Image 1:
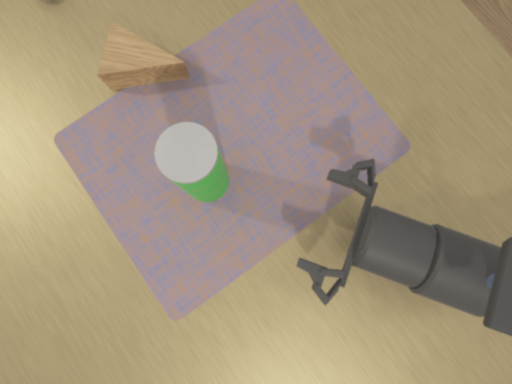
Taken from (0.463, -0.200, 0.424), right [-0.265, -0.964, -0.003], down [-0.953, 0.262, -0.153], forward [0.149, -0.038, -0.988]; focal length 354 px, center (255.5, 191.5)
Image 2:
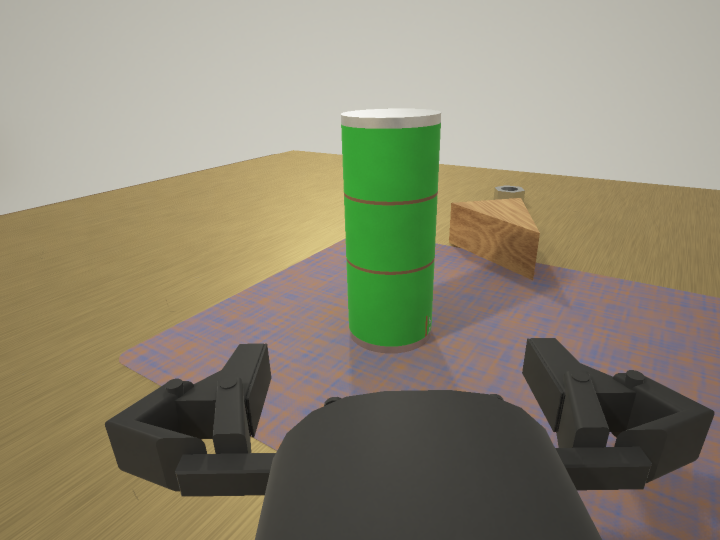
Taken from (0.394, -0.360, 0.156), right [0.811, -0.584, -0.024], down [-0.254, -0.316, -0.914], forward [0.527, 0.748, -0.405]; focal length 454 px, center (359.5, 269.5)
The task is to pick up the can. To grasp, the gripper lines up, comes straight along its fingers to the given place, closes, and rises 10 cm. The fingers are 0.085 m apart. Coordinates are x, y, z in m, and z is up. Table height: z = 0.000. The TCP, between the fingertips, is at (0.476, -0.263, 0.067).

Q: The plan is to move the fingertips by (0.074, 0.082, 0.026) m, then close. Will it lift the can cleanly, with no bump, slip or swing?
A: No.

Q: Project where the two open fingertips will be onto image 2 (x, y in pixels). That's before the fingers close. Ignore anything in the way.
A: (324, 199) and (483, 195)

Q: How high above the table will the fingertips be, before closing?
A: 0.093 m
